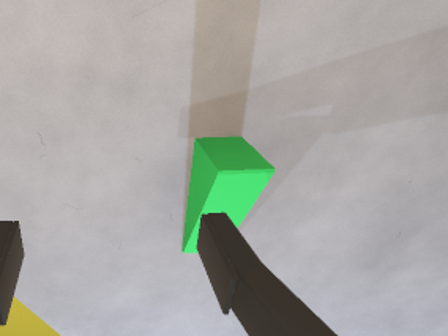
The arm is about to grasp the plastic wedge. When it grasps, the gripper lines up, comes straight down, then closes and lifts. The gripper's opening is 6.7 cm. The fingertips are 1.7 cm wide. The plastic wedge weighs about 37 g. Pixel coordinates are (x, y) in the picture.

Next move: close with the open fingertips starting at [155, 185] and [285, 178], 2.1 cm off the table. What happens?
It's held firmly, and lifts cleanly.
